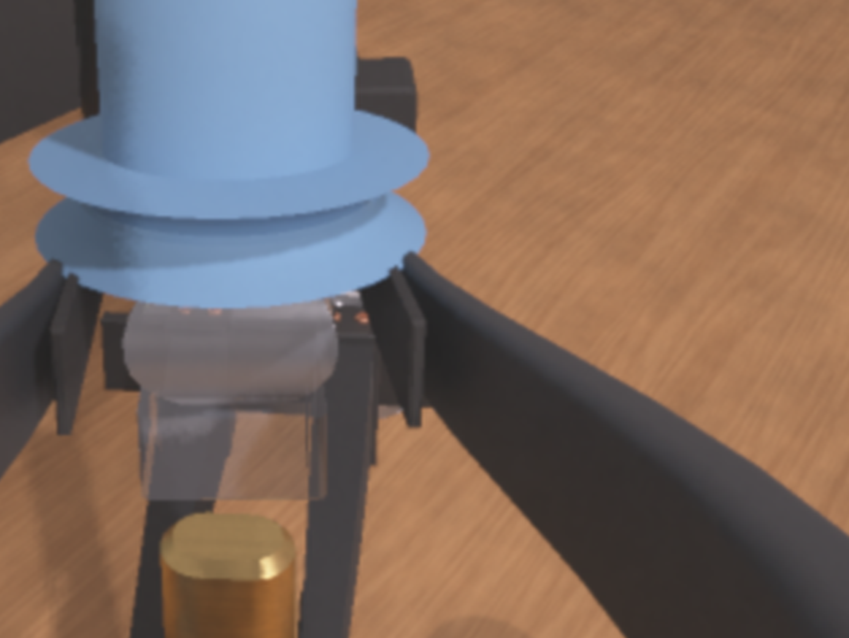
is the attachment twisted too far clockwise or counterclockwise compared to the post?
counterclockwise
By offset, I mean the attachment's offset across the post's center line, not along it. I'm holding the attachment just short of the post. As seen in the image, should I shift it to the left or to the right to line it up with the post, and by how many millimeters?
To the left, 1 mm
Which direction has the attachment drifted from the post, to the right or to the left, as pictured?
It has drifted to the right.
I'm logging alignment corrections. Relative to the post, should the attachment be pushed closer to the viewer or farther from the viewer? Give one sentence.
It should be pushed farther from the viewer.
